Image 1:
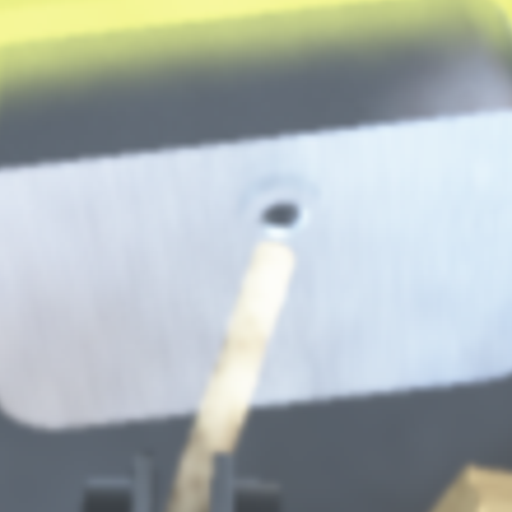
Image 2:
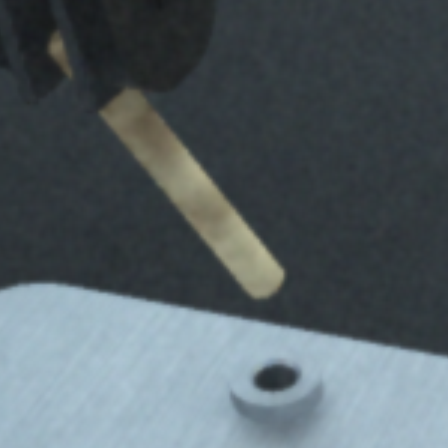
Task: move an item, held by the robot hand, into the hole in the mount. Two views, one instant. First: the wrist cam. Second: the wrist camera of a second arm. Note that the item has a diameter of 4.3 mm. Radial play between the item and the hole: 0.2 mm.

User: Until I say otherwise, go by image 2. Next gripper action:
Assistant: Swing the item's back end 27 deg to the right, pivoting on its tip. Shift the item 1 mm to the left and 4 mm nearer to the camera. Then guide it straight in.
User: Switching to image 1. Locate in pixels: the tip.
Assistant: [276, 247]
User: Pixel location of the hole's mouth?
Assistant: [282, 219]
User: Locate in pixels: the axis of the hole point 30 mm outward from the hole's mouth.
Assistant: [320, 437]
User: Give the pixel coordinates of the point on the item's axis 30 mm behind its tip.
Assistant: [189, 510]
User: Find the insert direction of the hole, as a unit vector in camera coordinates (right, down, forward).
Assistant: [-0.06, -0.58, 0.81]
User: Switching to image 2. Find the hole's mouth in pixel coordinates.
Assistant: [275, 374]
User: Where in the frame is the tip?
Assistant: [270, 287]
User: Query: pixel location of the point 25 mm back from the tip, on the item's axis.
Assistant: [132, 118]
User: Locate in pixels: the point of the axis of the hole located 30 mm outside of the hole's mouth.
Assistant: [245, 137]
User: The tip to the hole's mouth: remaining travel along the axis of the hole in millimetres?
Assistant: 8 mm
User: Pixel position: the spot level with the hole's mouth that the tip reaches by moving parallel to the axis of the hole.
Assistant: [278, 348]
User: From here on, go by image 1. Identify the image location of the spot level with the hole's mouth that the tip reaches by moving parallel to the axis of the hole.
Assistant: [267, 195]
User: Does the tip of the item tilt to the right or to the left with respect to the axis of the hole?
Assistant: Right
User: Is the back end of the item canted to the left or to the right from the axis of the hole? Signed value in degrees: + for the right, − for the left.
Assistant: -24
